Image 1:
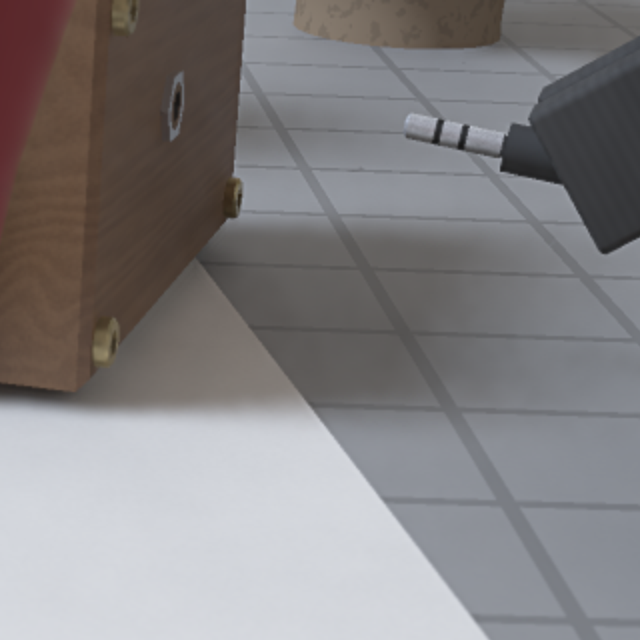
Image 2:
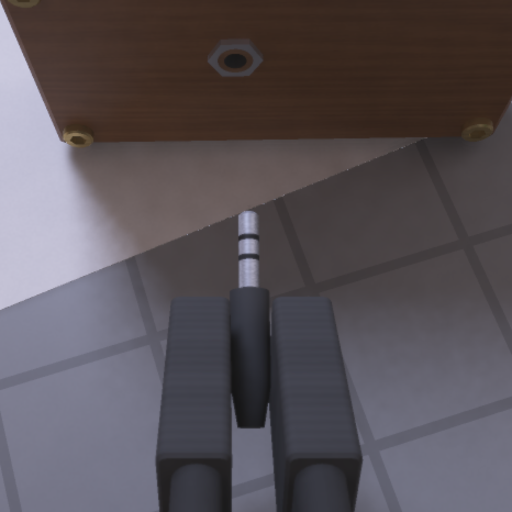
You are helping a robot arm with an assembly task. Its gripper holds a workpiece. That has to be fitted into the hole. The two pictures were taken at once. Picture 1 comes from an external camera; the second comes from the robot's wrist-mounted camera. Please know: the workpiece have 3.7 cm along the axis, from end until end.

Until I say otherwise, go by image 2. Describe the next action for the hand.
Tilt the workpiece's back end 7° nearer to the camera, pivoting on its tip. Shift the workpiece 2.1 mm to the left. Then guide it straight in.
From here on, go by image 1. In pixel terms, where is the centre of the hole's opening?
(176, 106)
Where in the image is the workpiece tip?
(405, 124)
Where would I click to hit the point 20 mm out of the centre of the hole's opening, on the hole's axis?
(318, 120)
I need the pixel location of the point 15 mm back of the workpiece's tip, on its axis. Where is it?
(512, 148)
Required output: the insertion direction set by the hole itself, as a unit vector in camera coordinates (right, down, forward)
[-0.96, -0.13, 0.24]
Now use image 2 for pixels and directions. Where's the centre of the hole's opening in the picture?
(235, 60)
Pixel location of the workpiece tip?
(248, 213)
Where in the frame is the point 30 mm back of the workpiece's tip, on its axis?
(250, 386)
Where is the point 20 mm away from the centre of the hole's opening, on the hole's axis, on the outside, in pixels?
(235, 154)
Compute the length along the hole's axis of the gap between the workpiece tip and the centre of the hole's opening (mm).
31.7 mm
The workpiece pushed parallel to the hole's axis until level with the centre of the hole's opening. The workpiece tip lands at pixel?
(246, 60)
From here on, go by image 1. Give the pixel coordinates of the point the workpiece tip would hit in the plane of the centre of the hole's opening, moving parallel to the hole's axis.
(179, 102)
